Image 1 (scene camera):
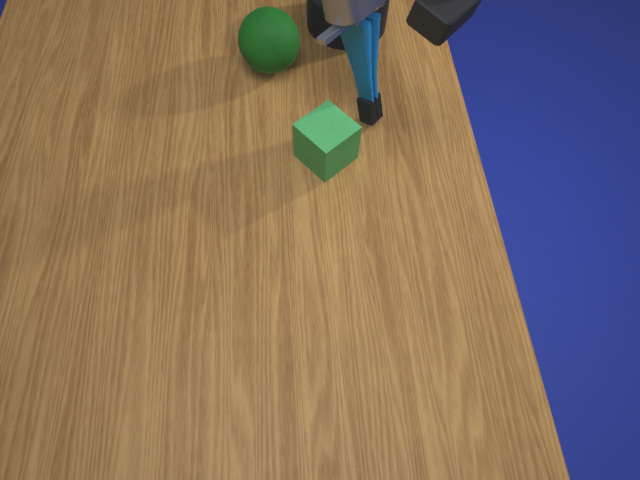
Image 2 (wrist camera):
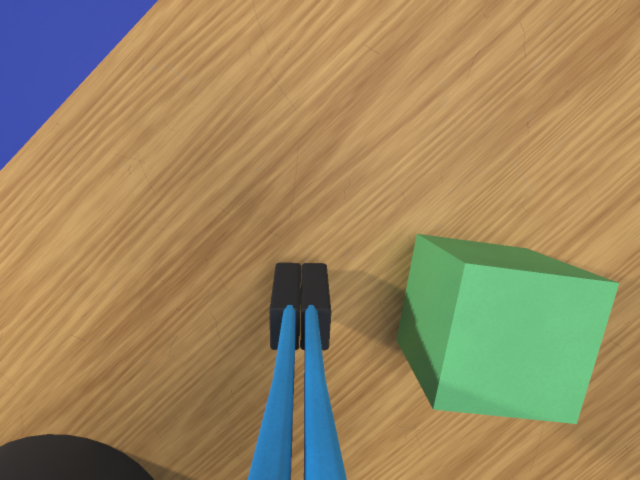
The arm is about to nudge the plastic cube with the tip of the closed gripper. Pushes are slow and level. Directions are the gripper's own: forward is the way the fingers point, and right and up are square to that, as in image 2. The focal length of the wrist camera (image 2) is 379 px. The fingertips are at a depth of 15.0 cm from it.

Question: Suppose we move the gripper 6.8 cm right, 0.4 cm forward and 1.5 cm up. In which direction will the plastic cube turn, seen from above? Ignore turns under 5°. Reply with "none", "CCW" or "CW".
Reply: CW
